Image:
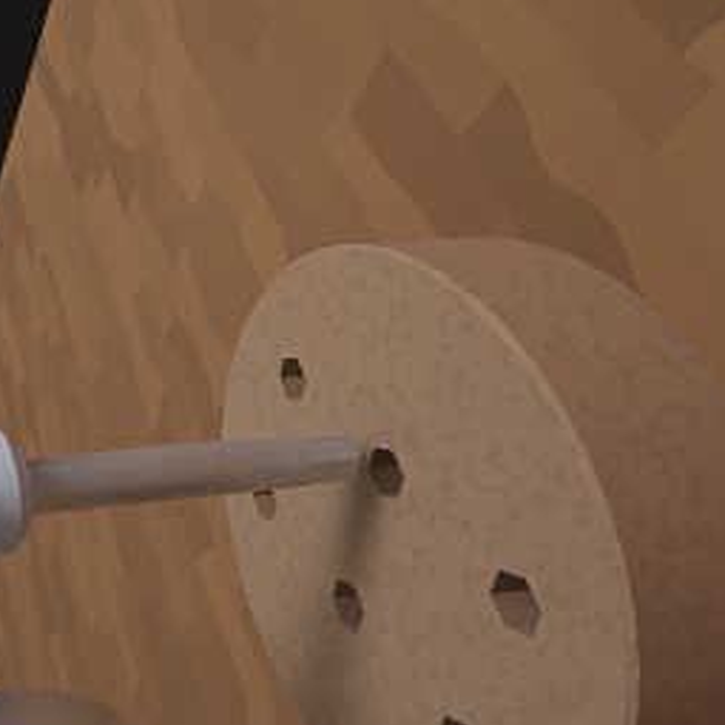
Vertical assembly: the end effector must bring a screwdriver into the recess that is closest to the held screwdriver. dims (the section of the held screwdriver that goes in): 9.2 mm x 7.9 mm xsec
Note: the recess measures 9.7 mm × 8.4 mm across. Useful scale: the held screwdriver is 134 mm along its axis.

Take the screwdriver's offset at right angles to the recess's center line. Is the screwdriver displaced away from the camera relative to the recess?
Yes

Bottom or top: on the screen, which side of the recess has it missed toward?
top
